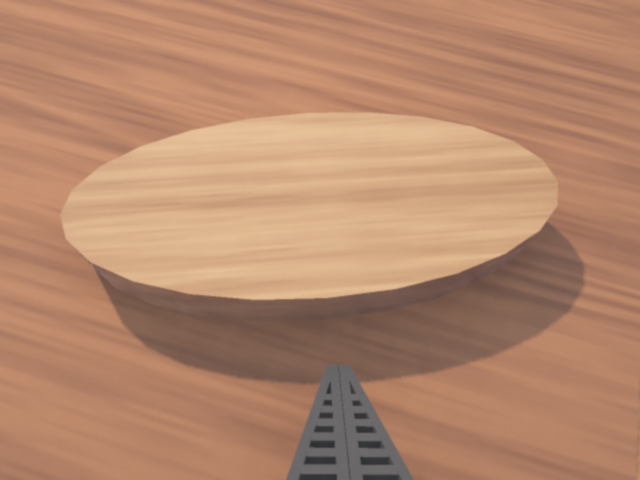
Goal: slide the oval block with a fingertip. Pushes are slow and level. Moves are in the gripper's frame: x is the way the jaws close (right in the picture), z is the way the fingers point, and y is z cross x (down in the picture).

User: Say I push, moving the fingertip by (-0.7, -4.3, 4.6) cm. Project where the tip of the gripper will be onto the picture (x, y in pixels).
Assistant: (318, 213)

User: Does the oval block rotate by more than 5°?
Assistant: No
